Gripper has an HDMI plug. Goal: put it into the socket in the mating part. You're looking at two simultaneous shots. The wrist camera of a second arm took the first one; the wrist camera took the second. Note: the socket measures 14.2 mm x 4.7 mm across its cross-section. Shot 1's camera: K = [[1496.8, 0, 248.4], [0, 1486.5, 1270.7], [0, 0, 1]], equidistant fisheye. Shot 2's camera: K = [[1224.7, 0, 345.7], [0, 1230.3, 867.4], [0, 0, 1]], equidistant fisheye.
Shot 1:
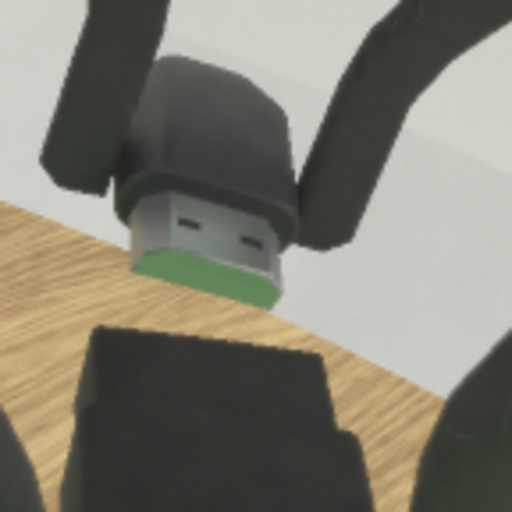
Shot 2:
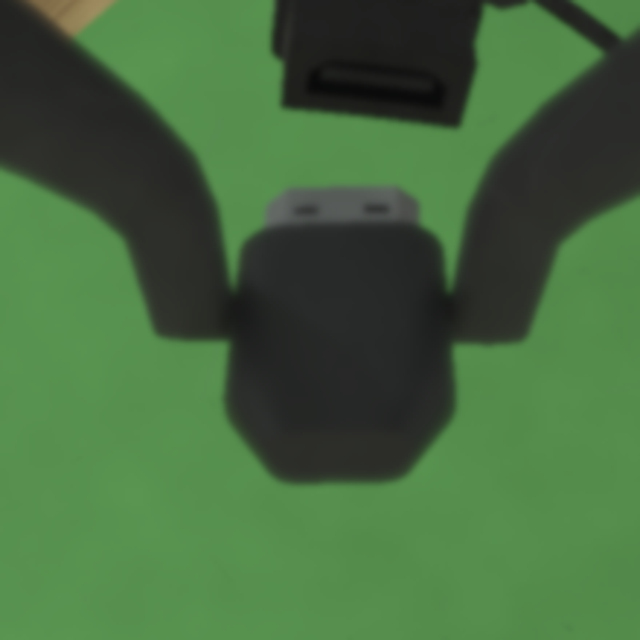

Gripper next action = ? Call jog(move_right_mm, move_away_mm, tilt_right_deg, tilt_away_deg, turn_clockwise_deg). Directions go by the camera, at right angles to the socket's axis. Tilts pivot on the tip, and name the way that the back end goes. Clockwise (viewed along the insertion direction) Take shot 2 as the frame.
jog(3.5, -1.3, 0, 6, 10)
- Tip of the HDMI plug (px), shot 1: (211, 277)
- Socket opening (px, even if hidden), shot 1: (197, 380)
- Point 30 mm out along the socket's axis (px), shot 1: (172, 193)
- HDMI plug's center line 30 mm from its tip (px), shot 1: (201, 101)
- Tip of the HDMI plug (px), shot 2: (342, 204)
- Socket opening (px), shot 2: (377, 83)
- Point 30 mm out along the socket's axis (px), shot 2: (383, 276)
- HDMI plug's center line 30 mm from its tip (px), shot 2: (339, 423)
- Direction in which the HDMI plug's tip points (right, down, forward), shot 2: [0.01, -0.90, 0.43]
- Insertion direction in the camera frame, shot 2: [0.00, -0.94, 0.33]
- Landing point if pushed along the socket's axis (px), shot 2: (343, 93)
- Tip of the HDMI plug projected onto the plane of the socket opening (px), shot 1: (230, 400)
